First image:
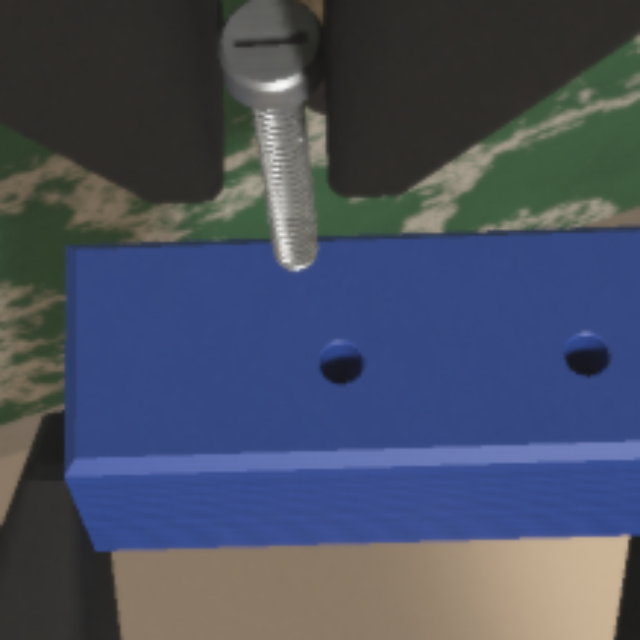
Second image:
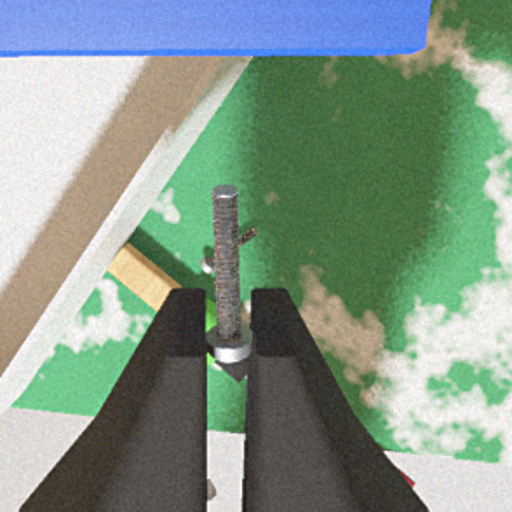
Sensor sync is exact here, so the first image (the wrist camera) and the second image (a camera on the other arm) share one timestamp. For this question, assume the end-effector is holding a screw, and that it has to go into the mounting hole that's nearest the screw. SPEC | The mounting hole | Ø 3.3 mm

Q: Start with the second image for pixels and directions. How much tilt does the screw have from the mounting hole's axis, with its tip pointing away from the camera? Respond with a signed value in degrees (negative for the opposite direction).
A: 0

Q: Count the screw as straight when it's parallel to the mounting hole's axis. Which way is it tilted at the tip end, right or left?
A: left

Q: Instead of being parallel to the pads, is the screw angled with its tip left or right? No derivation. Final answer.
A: left
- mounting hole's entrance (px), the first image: (341, 362)
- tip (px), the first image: (296, 251)
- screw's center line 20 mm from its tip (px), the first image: (272, 58)
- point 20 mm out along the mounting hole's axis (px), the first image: (342, 221)
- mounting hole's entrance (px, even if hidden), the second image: (196, 32)
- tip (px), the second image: (224, 189)
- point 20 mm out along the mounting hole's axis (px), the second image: (197, 209)
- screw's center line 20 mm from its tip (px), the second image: (229, 338)
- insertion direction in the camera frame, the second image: [-0.01, -0.84, -0.54]
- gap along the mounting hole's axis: 17.3 mm
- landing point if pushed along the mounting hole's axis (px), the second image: (226, 33)
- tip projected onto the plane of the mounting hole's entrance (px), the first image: (301, 368)

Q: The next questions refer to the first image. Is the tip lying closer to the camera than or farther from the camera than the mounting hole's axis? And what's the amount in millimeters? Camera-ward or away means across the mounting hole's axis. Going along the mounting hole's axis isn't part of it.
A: closer, 0.4 mm

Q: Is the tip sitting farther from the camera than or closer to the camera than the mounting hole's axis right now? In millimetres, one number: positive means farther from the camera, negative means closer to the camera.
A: -0.4
